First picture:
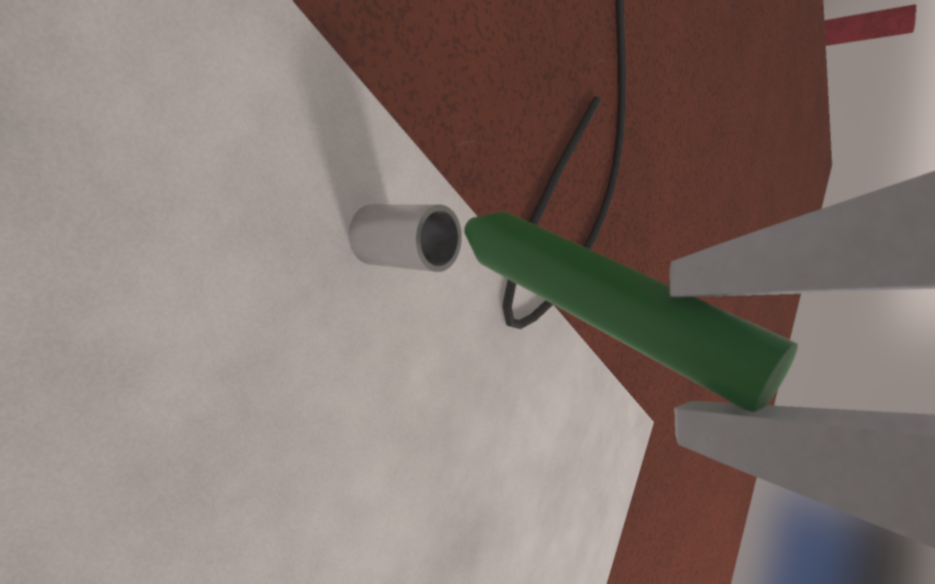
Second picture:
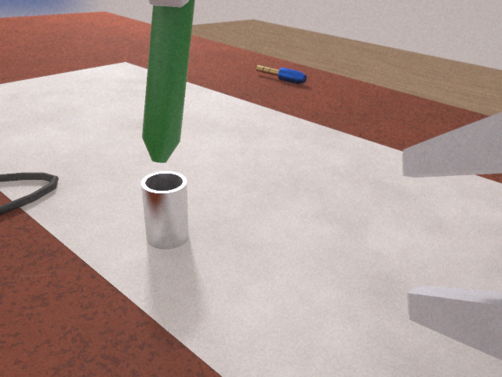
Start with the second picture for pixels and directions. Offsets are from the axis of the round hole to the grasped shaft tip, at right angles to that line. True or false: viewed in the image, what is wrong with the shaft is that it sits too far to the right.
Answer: False
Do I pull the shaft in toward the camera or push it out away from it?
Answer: Push it out away from the camera, 3 mm.
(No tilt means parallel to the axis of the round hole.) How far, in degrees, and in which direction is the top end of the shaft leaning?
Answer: 9.0° to the right
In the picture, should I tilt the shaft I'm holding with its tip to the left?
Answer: No
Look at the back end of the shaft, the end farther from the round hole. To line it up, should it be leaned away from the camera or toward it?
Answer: Toward it
